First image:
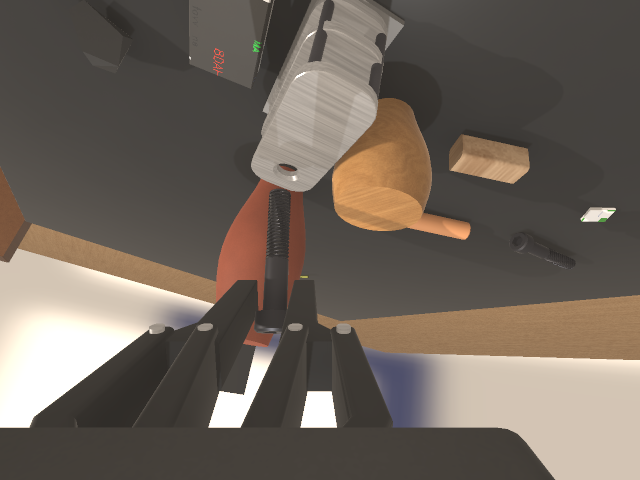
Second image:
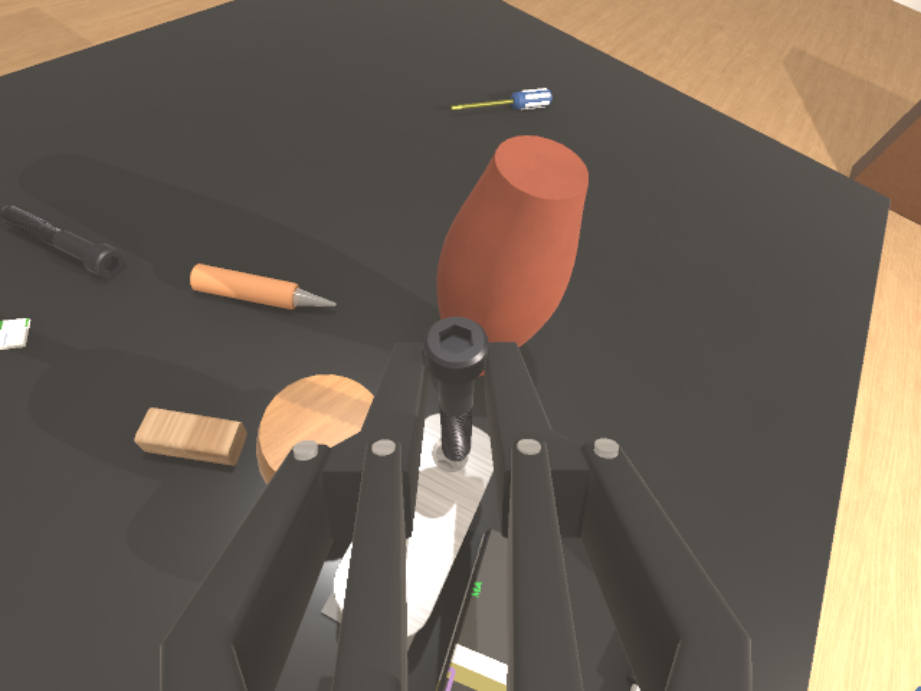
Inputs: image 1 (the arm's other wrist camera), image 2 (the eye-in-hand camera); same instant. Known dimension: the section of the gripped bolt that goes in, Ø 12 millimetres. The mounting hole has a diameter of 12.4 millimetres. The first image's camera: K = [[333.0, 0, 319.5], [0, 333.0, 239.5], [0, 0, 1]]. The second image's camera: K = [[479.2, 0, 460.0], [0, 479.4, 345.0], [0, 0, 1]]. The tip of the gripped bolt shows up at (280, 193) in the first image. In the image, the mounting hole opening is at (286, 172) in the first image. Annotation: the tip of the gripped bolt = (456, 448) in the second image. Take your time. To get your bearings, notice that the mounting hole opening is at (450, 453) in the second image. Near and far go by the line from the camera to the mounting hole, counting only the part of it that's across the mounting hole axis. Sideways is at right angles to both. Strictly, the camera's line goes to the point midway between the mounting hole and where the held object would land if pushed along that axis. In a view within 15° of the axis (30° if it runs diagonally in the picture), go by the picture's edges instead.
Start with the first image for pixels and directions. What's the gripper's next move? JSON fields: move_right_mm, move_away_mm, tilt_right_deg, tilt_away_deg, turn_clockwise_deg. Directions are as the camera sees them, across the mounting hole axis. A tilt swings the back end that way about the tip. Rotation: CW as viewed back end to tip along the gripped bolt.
{"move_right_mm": 0.7, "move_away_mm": 3.5, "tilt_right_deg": -11, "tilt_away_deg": -2, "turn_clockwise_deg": 0}
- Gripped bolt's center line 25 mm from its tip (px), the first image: (278, 236)
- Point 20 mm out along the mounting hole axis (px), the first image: (279, 202)
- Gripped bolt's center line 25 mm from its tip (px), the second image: (456, 419)
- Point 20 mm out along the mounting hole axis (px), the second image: (458, 436)
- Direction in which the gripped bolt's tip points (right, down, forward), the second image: [0.00, 0.60, 0.80]
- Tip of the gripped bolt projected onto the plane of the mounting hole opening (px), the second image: (450, 461)
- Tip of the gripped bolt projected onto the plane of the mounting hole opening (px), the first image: (286, 168)
